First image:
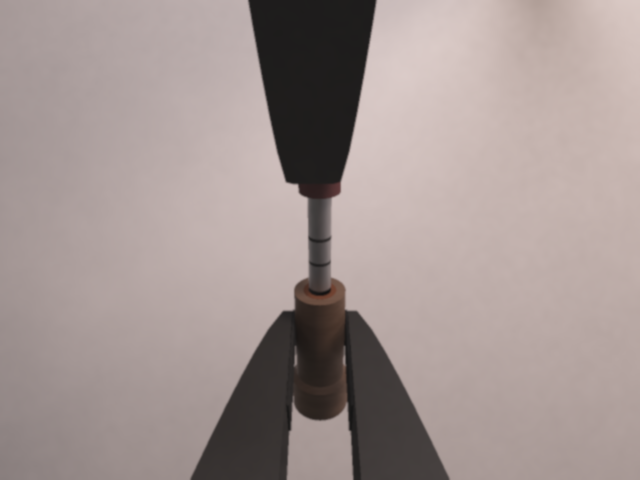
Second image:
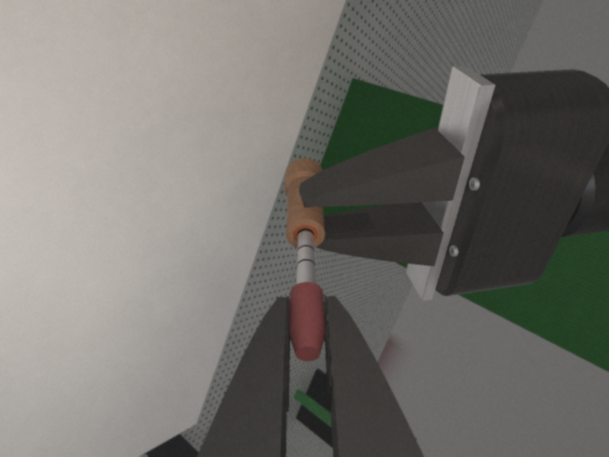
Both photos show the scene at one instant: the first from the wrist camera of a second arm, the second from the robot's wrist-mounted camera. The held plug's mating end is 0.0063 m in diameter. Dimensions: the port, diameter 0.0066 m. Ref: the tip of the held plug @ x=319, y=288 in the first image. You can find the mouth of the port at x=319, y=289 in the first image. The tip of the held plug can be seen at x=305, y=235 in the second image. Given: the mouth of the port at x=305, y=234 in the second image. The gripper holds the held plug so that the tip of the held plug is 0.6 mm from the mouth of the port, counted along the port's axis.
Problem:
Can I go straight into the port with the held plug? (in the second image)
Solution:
Yes. It's lined up and straight, so slide it straight in.

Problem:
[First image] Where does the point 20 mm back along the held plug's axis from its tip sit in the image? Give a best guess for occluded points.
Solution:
x=319, y=225

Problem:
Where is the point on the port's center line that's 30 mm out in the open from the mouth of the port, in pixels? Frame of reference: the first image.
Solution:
x=319, y=193

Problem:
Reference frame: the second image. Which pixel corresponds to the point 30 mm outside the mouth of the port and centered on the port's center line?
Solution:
x=306, y=292

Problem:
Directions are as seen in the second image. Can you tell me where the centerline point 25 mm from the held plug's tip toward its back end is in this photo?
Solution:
x=306, y=282

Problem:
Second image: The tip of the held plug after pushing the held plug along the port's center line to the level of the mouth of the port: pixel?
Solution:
x=305, y=234

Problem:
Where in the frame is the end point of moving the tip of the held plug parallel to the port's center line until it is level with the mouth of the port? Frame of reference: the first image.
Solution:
x=319, y=289
